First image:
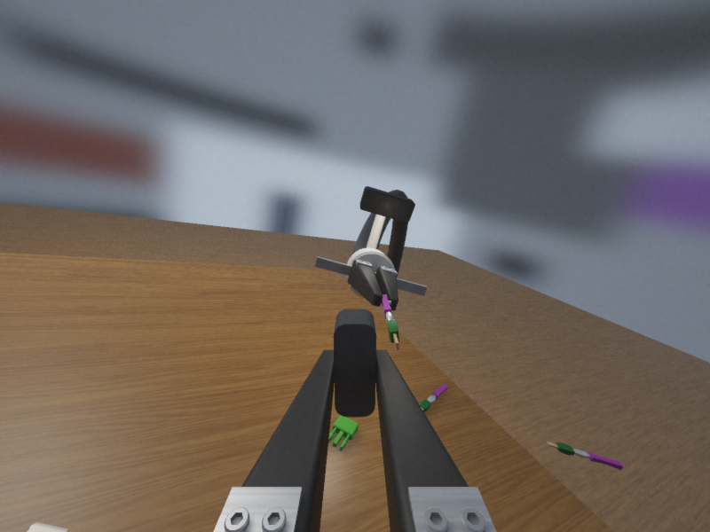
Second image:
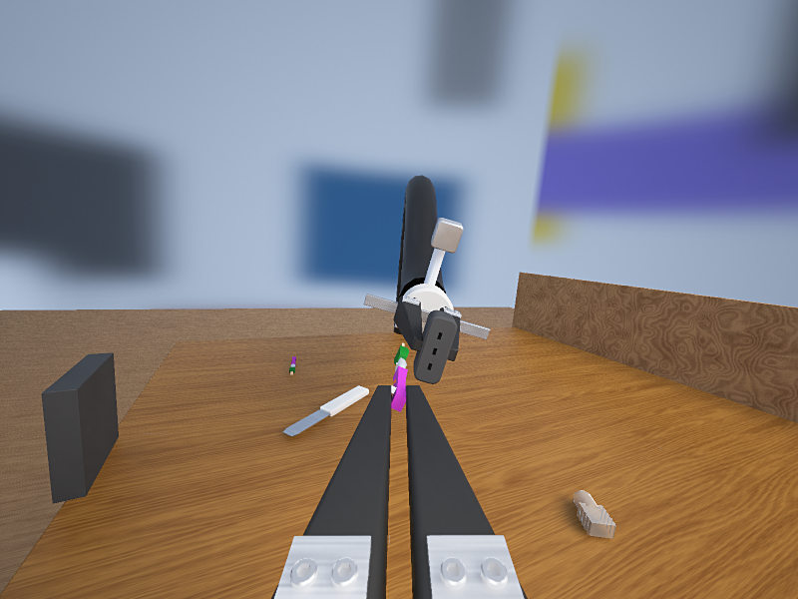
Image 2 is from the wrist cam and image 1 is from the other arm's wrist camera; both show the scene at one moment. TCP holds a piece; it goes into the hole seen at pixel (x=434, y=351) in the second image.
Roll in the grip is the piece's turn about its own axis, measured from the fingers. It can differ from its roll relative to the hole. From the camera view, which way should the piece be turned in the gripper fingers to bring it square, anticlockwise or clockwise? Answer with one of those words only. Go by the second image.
anticlockwise

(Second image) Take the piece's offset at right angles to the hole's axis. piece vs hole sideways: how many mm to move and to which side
22.6 mm, right

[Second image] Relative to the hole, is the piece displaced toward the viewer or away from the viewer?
Toward the viewer
